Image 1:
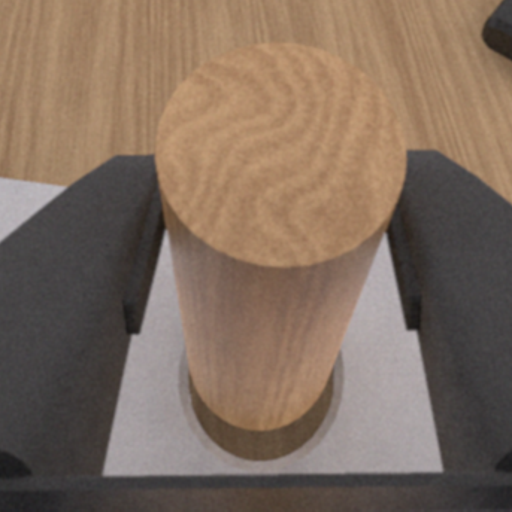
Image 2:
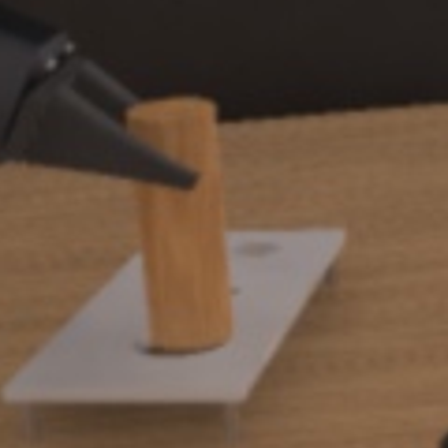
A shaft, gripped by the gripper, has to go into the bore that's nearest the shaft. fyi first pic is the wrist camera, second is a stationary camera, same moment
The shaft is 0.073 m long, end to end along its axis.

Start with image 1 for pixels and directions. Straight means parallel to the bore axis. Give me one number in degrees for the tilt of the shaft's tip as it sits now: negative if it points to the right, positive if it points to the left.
+2.8°

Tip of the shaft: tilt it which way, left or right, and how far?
2.8° to the right

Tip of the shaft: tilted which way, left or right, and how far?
2.8° to the left

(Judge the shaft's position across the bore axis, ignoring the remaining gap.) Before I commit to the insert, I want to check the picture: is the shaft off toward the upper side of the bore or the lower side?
It's off toward the upper side in the picture.
